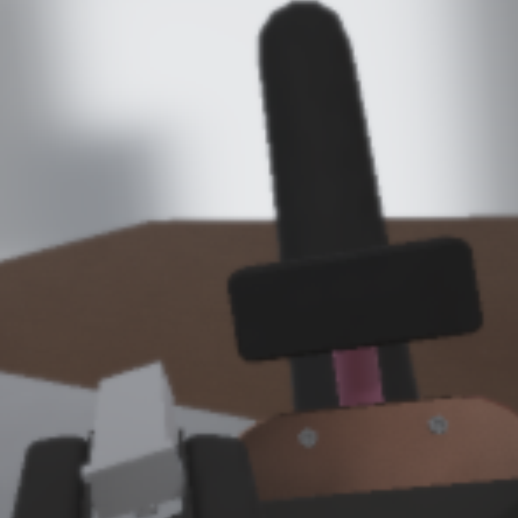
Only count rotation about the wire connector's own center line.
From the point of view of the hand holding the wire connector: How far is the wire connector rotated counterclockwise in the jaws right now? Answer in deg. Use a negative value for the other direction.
18
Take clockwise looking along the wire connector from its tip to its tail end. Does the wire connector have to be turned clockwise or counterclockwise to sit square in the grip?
Counterclockwise
